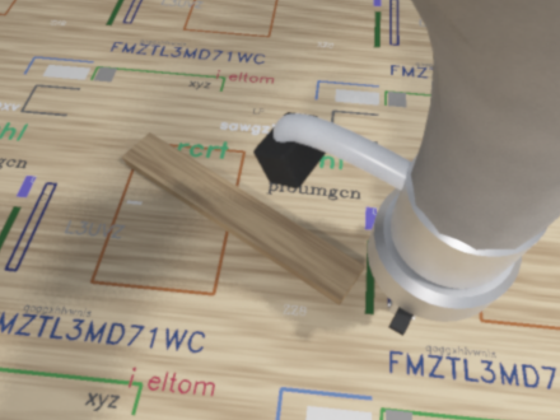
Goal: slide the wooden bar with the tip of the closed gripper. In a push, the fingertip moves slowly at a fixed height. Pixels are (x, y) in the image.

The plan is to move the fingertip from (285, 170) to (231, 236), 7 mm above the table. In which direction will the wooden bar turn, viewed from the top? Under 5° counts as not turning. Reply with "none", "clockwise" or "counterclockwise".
clockwise
